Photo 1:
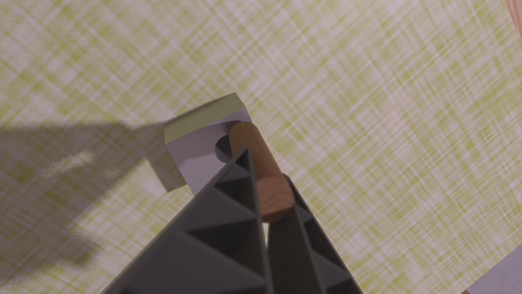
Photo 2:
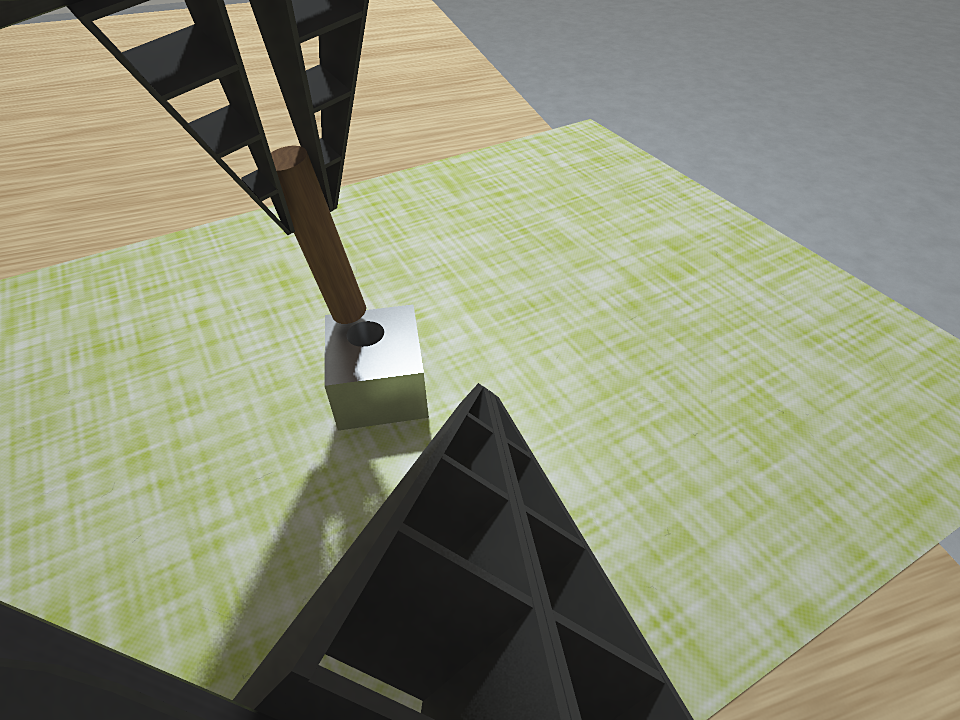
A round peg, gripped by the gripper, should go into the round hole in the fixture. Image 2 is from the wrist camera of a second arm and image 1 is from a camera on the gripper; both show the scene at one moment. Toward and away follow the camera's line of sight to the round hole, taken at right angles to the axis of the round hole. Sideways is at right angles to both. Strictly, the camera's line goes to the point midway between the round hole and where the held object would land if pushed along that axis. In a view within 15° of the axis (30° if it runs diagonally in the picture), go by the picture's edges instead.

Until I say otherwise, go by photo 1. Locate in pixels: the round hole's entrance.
(230, 149)

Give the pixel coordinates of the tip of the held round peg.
(244, 136)

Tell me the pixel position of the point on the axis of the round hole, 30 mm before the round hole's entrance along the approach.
(242, 175)

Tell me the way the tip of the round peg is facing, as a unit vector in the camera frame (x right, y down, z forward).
[-0.14, -0.29, 0.95]

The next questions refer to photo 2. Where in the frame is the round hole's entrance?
(365, 333)

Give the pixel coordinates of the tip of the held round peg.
(349, 311)

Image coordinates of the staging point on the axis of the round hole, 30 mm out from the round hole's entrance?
(353, 276)

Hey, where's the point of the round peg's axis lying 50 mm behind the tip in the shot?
(308, 213)

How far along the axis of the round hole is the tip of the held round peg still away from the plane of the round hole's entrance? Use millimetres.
6.1 mm

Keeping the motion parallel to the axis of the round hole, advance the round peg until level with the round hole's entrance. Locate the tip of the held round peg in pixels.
(351, 321)

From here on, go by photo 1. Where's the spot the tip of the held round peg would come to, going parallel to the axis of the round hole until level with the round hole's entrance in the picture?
(241, 132)

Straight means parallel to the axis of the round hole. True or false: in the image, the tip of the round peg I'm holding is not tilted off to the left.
True

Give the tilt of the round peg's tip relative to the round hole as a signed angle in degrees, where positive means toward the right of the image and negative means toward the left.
+3°

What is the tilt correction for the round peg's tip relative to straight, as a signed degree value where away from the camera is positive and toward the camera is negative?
-7°

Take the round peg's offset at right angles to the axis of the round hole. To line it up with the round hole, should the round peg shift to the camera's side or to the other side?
the other side

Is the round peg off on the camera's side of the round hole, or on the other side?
the camera's side
